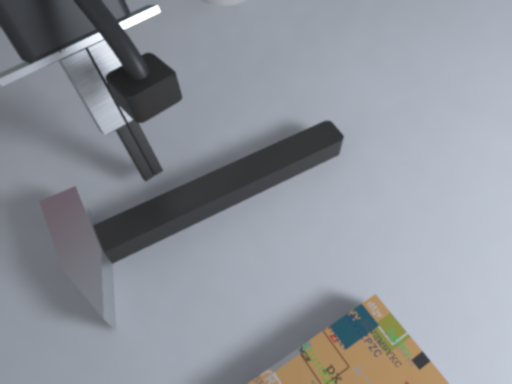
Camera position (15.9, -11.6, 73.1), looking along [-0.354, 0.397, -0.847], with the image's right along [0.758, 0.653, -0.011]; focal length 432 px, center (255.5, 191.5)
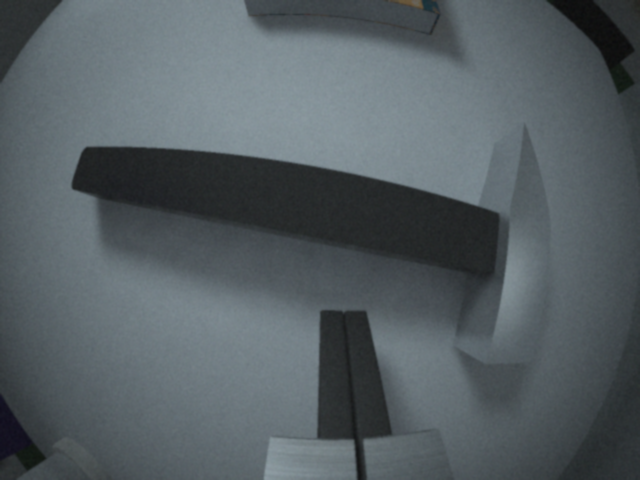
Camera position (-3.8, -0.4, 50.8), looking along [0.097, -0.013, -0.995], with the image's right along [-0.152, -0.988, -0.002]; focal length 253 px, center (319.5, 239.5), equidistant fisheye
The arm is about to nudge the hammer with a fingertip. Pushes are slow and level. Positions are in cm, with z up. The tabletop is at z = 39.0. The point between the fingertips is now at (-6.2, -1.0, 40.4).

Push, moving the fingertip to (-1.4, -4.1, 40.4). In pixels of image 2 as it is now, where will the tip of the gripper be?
(394, 195)

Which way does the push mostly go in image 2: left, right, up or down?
up

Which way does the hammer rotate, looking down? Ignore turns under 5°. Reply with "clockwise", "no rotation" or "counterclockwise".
clockwise

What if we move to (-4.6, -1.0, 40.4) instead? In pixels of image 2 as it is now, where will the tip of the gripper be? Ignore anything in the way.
(337, 282)
